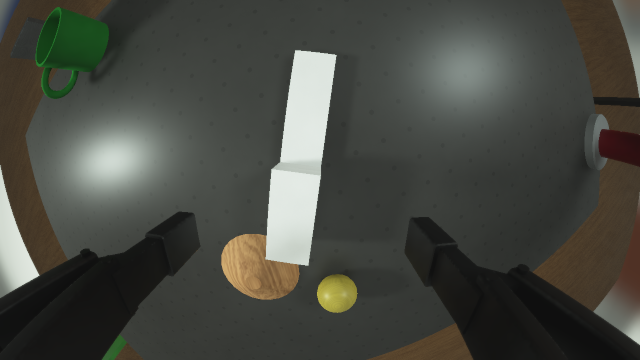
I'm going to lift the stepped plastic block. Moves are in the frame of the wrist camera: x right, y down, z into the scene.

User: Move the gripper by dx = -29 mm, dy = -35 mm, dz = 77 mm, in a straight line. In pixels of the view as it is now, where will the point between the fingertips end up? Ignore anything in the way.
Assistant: (270, 169)

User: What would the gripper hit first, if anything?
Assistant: Nothing

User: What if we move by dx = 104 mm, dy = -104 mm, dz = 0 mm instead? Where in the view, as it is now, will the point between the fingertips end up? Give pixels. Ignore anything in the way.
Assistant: (475, 52)

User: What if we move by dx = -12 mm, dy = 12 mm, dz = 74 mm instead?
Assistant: (292, 228)

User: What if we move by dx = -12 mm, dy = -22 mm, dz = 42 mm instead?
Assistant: (285, 186)
